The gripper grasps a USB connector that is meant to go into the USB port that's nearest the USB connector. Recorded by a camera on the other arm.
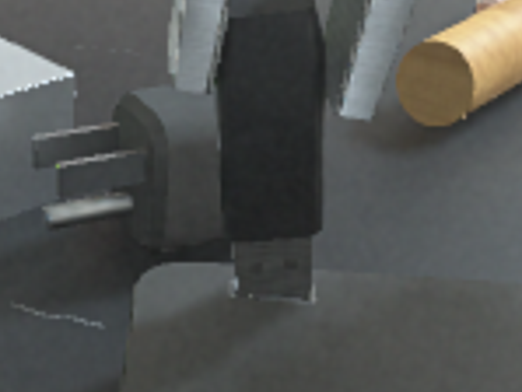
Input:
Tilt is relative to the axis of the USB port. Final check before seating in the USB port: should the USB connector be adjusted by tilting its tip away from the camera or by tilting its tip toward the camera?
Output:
It should be adjusted by tilting its tip 7° toward the camera.
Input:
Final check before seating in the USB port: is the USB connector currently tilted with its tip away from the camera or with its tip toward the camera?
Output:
It is tilted with its tip 7° away from the camera.
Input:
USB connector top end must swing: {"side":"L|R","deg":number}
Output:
{"side":"R","deg":7}
